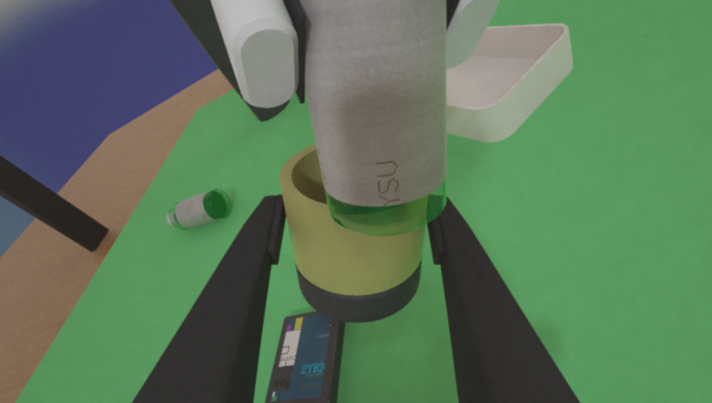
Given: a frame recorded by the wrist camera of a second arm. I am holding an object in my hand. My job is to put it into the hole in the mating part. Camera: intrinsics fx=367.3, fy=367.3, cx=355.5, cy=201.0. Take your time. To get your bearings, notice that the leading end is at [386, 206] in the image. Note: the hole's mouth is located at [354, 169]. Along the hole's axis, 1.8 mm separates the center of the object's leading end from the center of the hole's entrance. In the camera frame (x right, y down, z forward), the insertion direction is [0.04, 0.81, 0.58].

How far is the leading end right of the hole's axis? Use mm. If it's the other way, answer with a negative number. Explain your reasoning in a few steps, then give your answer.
Leading end at [386, 206], hole at [354, 169]
Gap along the axis ≈ 1.8 mm
Pushed straight in, it lands at [386, 212]
Its miss has a component of 31.3 px right
Scale that way ≈ 3.51 px/mm
Offset = 31.3 / 3.51 = 8.9 mm
Final answer: 8.9
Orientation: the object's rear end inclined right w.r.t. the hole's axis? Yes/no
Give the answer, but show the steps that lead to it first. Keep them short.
Leading end at [386, 206]
30 mm back along its center line: [375, 88]
If it were straight, that would be at [388, 91]
The difference has a component of 12.8 px left
At about 4.7 px/mm, that's 12.8 / 4.7 = 2.7 mm
Its rear end leans asin(2.7 / 30) = 5° that way, so its leading end points right
Final answer: no
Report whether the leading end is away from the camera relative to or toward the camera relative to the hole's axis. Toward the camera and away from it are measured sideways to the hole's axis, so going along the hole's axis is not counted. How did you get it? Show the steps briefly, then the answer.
Leading end at [386, 206], hole at [354, 169]
Gap along the axis ≈ 1.8 mm
Pushed straight in, it lands at [386, 212]
Its miss has a component of 43.2 px toward the camera
Scale that way ≈ 1.95 px/mm
Offset = 43.2 / 1.95 = 22.2 mm
Final answer: toward
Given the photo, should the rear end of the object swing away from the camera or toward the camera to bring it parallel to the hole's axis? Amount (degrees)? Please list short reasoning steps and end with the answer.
Leading end at [386, 206]
30 mm back along its center line: [375, 88]
If it were straight, that would be at [388, 91]
The difference has a component of 4.5 px away from the camera
At about 1.59 px/mm, that's 4.5 / 1.59 = 2.8 mm
Its rear end leans asin(2.8 / 30) = 5° that way, so its leading end points toward the camera
Final answer: toward, 5°
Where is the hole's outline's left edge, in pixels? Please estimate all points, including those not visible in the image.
[292, 170]
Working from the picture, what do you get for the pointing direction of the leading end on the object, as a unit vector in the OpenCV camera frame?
[0.12, 0.86, 0.50]
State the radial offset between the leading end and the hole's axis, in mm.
23.9 mm
